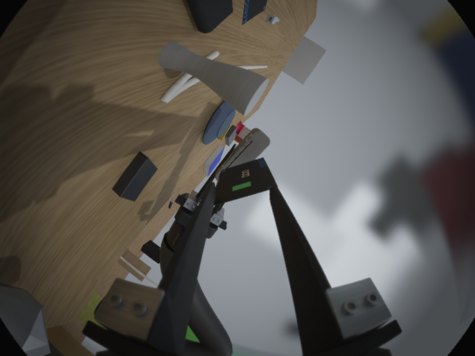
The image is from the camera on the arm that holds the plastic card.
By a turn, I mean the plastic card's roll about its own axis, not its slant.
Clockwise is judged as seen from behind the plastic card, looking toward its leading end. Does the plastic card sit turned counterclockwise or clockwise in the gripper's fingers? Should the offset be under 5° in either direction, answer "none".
counterclockwise
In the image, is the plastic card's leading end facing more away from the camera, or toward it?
away
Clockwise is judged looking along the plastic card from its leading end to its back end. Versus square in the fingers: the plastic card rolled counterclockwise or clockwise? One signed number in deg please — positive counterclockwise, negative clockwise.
-18.4
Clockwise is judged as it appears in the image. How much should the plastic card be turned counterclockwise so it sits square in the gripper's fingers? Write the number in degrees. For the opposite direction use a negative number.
-18.4
